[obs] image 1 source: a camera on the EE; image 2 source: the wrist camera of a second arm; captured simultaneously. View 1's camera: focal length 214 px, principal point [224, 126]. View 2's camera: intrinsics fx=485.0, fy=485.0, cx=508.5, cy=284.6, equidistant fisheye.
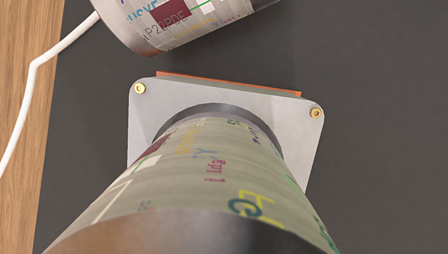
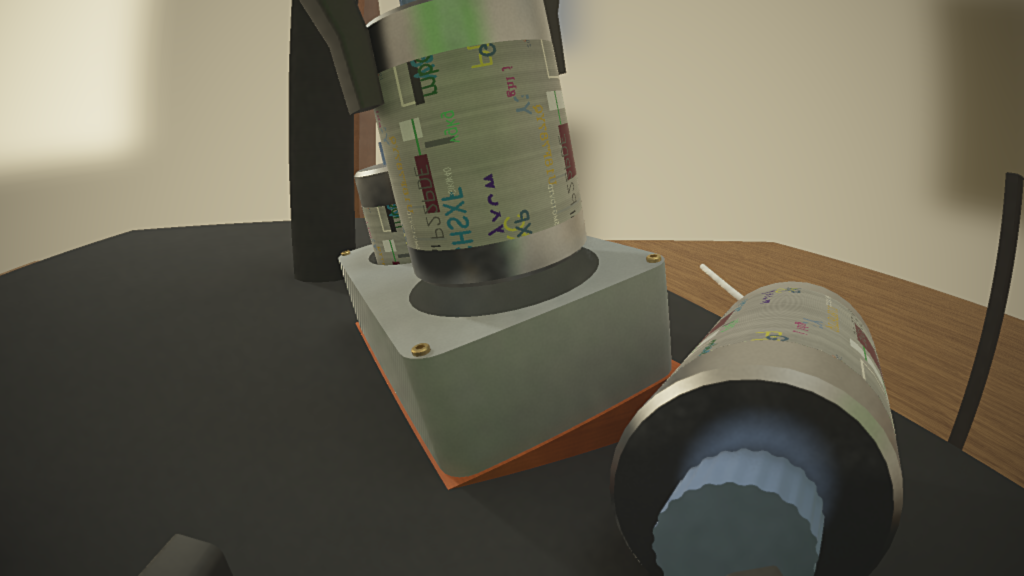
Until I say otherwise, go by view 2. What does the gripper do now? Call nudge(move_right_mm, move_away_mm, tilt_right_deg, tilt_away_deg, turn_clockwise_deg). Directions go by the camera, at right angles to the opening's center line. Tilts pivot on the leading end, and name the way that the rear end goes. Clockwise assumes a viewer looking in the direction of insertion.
nudge(-0.7, 1.4, 0, 0, 0)
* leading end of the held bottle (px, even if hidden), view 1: [214, 175]
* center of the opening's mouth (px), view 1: [215, 170]
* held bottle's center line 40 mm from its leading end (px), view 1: [208, 235]
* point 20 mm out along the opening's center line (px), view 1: [213, 191]
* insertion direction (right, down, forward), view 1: [0.01, -0.26, 0.97]
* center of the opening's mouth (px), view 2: [502, 274]
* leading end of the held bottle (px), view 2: [500, 255]
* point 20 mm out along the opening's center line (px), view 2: [491, 223]
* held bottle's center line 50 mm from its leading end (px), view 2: [472, 120]
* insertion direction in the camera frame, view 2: [0.19, 0.92, 0.34]
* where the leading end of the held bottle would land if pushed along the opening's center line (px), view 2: [504, 274]
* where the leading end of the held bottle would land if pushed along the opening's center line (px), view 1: [215, 168]
